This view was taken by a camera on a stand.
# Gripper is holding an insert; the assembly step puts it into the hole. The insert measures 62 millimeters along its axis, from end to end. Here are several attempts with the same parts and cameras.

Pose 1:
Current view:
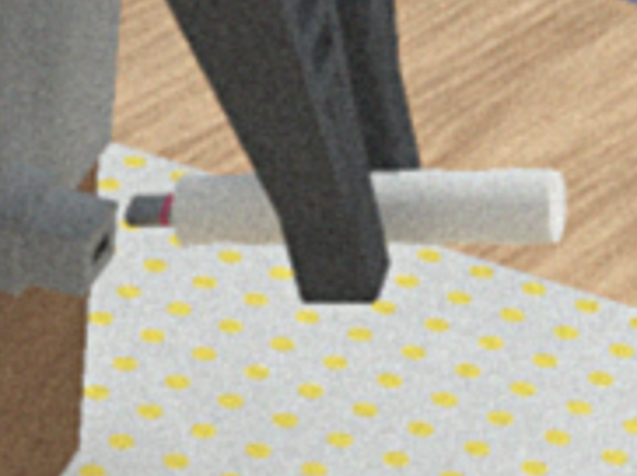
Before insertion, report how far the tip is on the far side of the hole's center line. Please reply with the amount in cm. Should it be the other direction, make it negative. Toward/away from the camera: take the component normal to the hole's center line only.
+0.57
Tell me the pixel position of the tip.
(128, 210)

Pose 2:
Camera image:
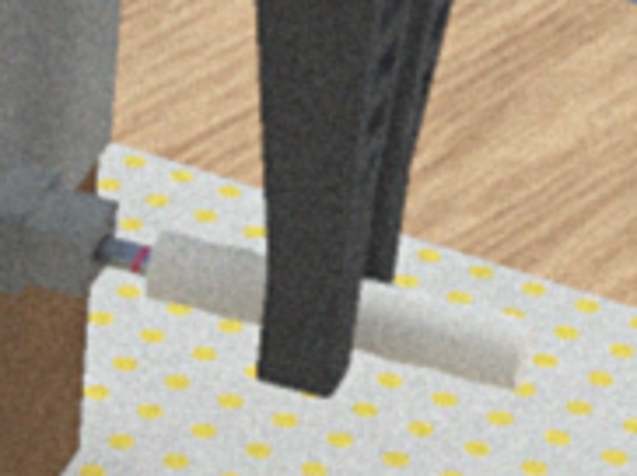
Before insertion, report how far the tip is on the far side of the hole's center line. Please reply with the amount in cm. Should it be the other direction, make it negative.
0.00
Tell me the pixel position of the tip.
(101, 249)

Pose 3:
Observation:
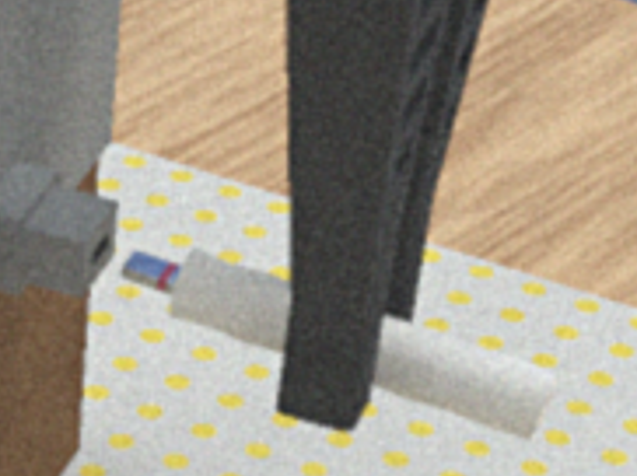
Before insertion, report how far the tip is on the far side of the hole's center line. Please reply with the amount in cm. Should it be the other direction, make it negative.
-0.08
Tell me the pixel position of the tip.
(127, 263)

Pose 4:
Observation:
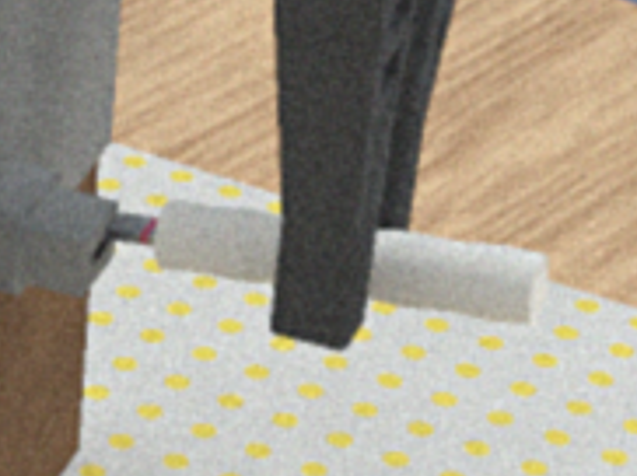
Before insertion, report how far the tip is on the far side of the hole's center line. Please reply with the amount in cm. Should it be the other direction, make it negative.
+0.12
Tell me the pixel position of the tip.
(111, 225)

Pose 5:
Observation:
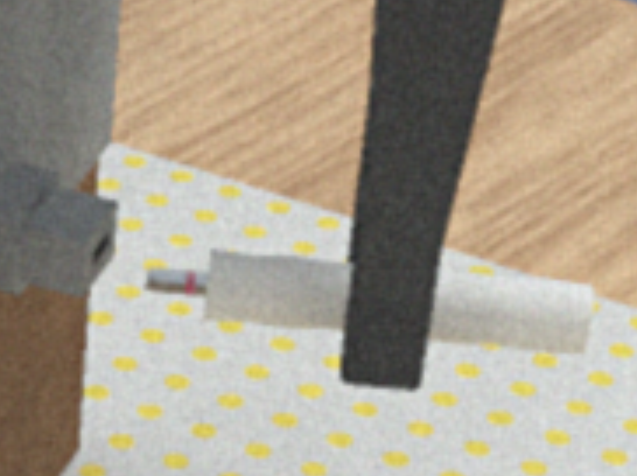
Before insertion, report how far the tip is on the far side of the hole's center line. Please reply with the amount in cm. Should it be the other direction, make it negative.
+0.18
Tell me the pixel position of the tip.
(147, 279)

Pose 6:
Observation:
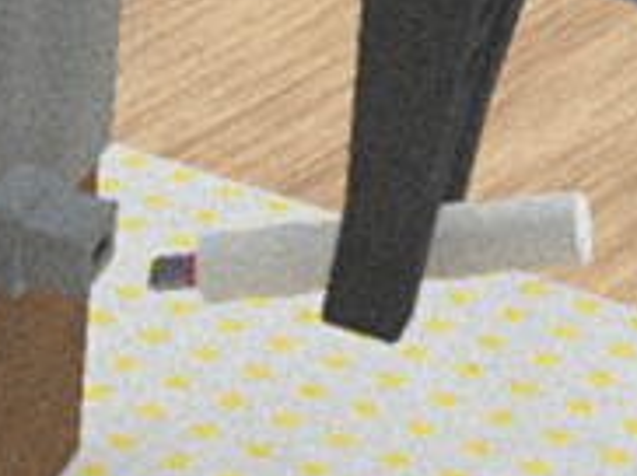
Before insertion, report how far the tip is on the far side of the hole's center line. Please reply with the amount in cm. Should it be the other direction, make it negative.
+0.41
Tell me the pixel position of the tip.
(151, 274)

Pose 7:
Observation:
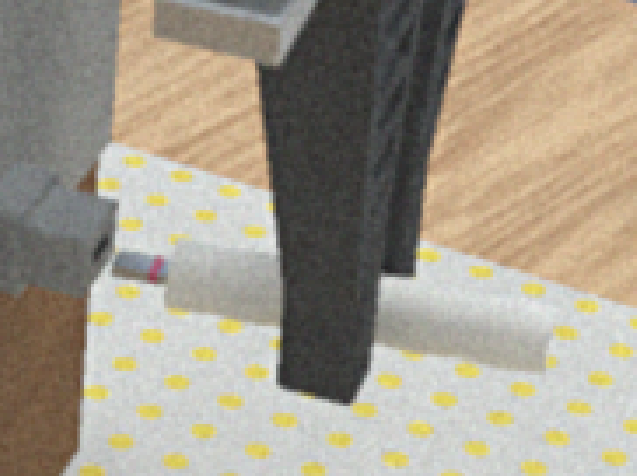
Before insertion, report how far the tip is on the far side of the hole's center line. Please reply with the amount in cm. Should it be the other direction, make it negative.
+0.03
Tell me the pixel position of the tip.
(114, 262)
